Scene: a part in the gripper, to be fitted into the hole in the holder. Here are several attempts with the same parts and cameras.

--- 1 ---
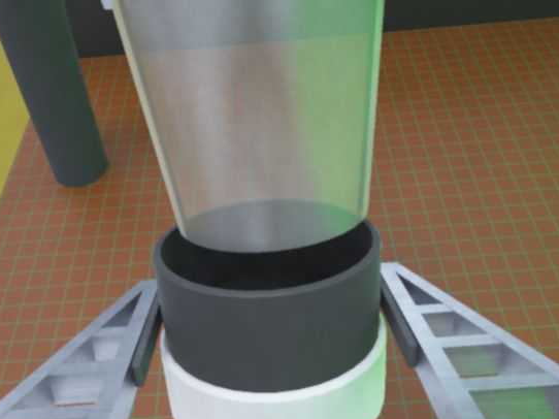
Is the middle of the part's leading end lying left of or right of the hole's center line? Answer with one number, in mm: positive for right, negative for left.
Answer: 1.7
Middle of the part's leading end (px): (272, 212)
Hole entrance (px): (265, 238)
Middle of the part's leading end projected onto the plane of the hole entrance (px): (273, 229)

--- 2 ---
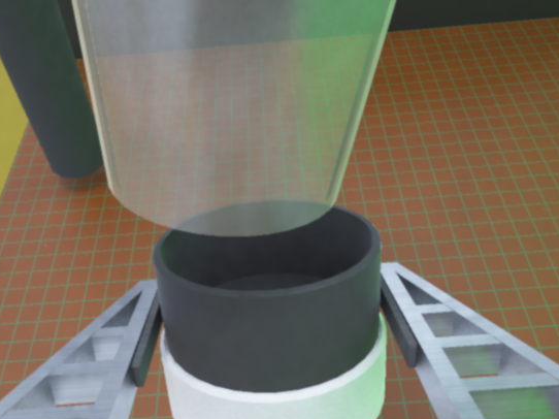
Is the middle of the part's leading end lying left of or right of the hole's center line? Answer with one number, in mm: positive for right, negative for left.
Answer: -6.6
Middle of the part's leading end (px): (225, 175)
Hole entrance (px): (265, 238)
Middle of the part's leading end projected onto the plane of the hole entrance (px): (234, 266)

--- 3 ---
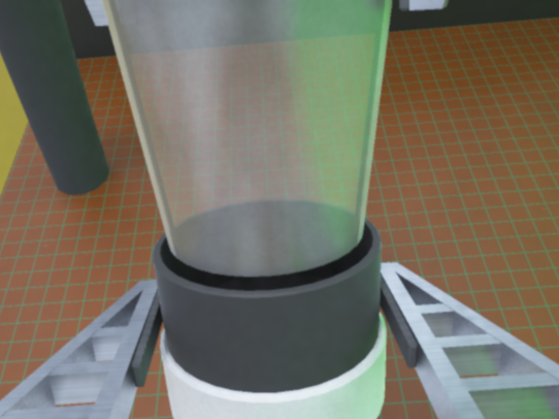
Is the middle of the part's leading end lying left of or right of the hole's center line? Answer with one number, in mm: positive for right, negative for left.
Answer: 0.0
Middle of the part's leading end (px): (265, 230)
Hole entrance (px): (265, 238)
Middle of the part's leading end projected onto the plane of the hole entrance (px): (265, 238)

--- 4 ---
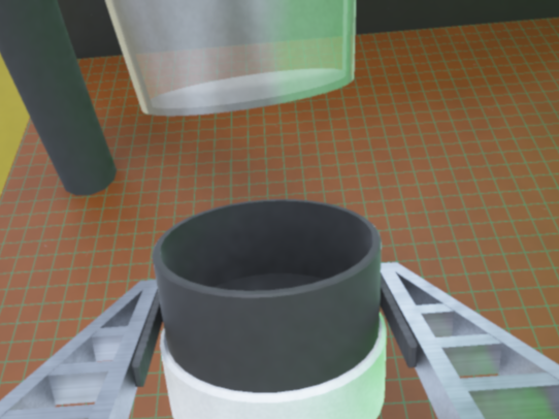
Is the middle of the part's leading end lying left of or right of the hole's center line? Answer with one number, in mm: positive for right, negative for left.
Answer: -1.5
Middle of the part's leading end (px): (247, 91)
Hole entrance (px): (265, 238)
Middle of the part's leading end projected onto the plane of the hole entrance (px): (258, 235)

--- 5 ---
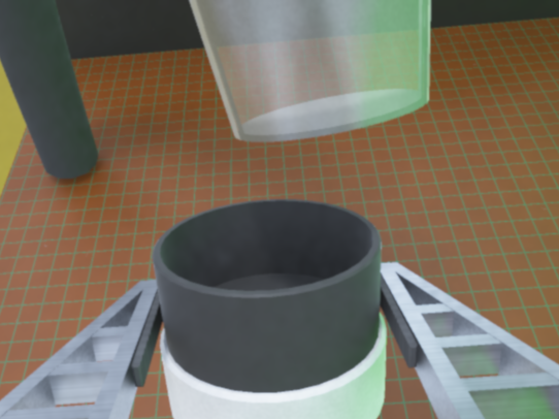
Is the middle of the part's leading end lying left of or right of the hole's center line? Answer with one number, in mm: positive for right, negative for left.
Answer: 13.9
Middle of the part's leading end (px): (328, 115)
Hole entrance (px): (265, 238)
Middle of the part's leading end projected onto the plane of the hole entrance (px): (330, 216)

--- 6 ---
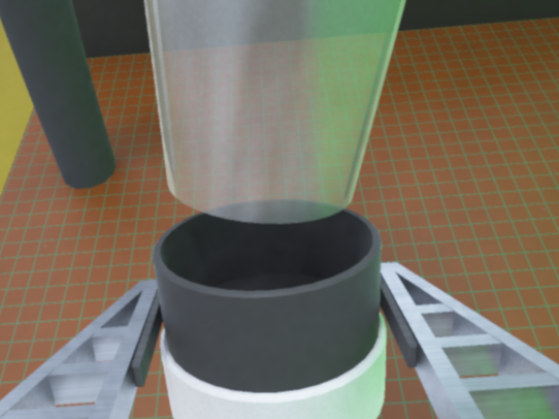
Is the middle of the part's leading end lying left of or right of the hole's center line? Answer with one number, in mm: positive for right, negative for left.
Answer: -0.2
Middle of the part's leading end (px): (261, 183)
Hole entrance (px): (265, 238)
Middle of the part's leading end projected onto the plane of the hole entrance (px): (263, 221)

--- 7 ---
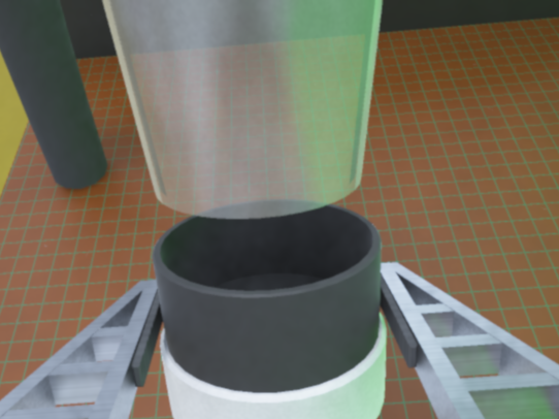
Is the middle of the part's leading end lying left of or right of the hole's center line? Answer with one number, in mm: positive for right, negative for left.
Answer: -0.8
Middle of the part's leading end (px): (257, 179)
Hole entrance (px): (265, 238)
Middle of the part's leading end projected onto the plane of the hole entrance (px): (262, 241)

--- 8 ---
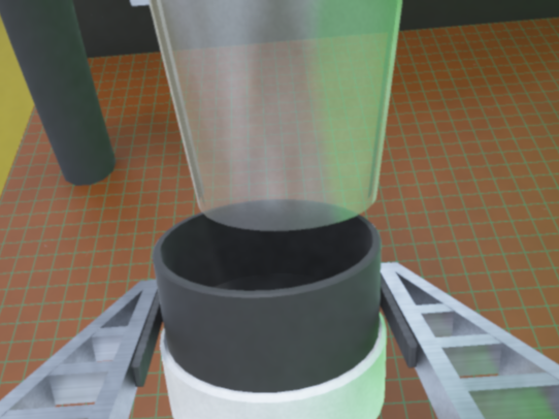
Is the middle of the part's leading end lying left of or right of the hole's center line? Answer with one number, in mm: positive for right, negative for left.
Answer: 5.0
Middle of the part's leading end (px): (286, 194)
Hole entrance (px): (265, 238)
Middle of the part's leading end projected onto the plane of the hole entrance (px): (287, 213)
